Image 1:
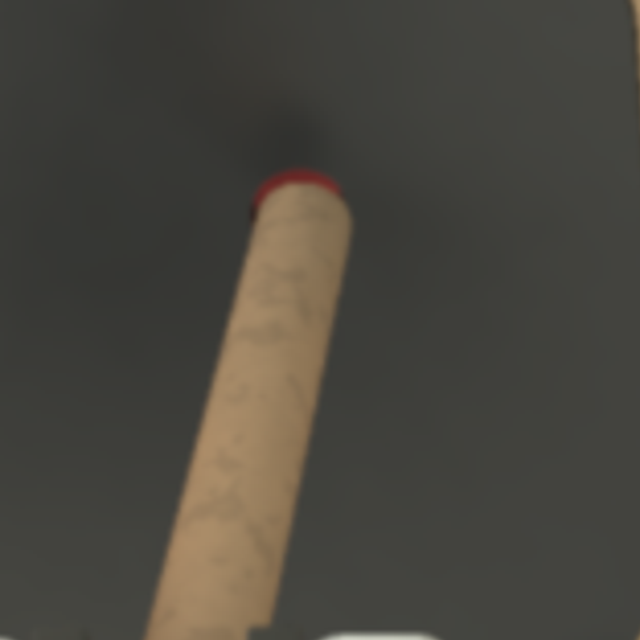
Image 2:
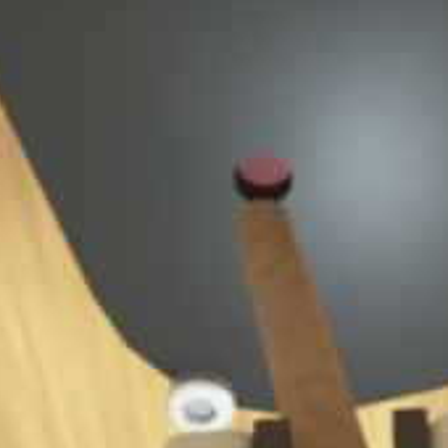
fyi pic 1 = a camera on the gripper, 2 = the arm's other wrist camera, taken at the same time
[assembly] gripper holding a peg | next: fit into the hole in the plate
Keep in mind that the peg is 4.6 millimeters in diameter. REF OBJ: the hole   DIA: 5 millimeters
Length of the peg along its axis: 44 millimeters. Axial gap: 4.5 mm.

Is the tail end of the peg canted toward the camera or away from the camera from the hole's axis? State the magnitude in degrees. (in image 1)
Away, 3 degrees
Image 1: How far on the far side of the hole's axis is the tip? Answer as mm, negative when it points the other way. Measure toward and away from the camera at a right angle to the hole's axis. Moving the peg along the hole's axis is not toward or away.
-1.7
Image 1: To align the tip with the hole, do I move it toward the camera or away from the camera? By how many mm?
Away, 1.7 mm
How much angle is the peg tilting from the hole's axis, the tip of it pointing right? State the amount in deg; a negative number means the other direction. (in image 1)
11
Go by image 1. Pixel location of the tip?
x=304, y=224
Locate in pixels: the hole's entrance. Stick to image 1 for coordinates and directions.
x=298, y=213
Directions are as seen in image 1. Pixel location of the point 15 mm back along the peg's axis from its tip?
x=262, y=402
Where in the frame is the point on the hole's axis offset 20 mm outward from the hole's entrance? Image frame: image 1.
x=321, y=422
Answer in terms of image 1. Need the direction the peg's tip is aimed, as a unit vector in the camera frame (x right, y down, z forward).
[0.19, -0.64, 0.74]
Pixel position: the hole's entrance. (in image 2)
x=263, y=179
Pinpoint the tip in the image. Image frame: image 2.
x=263, y=226
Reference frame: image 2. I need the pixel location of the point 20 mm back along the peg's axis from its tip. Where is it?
x=298, y=348
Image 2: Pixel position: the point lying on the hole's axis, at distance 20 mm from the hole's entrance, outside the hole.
x=250, y=315
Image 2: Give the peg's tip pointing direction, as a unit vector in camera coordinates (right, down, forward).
[-0.15, -0.50, 0.85]
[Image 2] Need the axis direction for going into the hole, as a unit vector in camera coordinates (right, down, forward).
[0.01, -0.59, 0.81]
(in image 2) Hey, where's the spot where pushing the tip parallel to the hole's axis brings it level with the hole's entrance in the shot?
x=265, y=198
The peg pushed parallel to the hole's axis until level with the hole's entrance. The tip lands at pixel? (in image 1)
x=299, y=182
